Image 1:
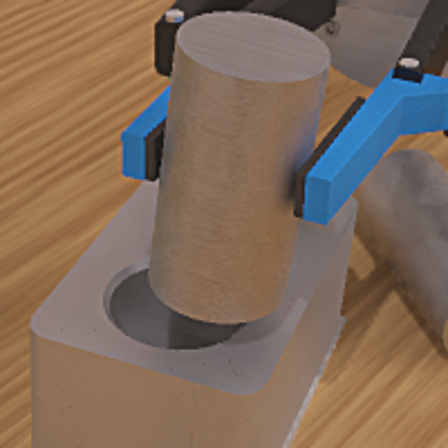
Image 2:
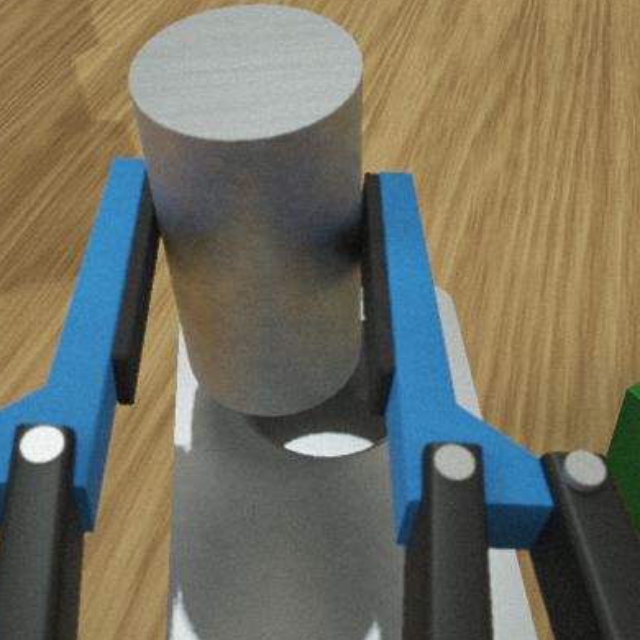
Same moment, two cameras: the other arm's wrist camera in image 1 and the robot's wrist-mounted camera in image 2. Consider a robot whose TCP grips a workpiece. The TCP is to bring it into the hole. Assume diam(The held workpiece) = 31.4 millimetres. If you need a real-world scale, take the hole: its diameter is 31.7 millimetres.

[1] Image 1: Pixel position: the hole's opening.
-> [178, 300]
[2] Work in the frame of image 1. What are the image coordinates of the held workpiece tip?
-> [218, 280]
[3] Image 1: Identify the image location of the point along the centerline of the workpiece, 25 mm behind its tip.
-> [232, 187]
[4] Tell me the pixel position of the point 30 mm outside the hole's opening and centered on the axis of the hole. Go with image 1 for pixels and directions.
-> [186, 194]
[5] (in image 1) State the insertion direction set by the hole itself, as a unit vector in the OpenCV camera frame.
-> [-0.14, 0.82, 0.55]
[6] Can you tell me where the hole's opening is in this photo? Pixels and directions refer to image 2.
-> [325, 380]
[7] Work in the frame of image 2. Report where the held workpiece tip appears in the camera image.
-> [274, 343]
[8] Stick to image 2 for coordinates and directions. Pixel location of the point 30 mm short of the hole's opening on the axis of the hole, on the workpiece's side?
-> [327, 265]
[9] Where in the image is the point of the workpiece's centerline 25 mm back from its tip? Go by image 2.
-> [263, 246]
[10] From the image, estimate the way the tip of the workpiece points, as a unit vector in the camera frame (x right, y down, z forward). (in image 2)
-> [0.06, 0.68, 0.73]
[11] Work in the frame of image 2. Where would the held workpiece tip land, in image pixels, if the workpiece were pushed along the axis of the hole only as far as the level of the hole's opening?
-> [275, 379]
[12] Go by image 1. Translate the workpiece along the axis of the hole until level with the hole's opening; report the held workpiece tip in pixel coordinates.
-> [214, 314]
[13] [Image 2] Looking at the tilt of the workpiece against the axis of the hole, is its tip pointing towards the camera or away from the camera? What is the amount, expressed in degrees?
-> 2.6° away
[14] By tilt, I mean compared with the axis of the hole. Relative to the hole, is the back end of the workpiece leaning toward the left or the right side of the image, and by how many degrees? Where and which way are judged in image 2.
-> Toward the left side, 2.1 degrees
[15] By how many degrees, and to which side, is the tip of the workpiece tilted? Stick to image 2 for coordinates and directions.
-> 2.1° to the right
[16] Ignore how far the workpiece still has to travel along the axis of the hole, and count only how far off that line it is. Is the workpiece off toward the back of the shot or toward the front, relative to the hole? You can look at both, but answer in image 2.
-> Toward the back
